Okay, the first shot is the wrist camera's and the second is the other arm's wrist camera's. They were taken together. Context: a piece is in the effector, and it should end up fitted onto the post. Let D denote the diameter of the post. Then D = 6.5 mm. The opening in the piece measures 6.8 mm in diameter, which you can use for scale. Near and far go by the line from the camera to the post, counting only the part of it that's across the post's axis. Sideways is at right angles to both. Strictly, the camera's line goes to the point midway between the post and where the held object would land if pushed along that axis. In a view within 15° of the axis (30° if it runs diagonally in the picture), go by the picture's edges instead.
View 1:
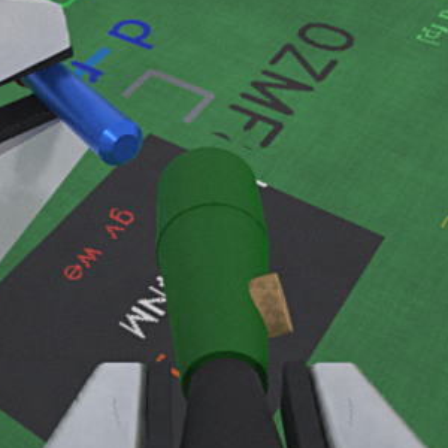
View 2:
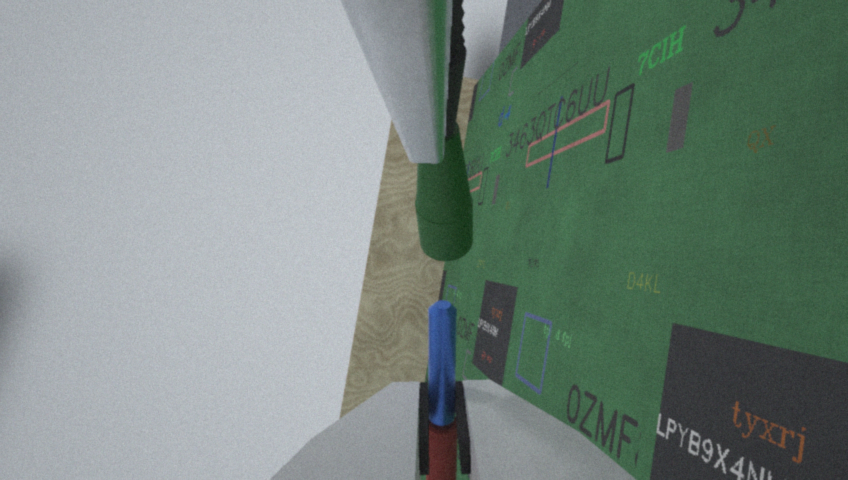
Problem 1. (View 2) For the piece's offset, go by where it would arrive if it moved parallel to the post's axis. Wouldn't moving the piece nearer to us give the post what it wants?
Yes
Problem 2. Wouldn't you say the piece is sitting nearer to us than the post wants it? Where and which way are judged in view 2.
No
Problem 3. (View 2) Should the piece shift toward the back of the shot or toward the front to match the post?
Toward the front
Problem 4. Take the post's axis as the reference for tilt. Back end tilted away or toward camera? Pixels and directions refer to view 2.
toward
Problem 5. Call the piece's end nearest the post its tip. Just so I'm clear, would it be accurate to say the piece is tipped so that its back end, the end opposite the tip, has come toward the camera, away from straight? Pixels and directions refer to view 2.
Yes
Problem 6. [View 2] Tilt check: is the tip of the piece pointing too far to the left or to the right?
right
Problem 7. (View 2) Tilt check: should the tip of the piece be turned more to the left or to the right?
left
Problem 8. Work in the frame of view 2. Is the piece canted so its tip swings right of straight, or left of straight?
Right
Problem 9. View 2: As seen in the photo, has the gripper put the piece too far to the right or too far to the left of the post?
It has put it too far to the right.
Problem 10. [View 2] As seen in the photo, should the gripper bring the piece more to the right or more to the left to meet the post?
It should bring it more to the left.
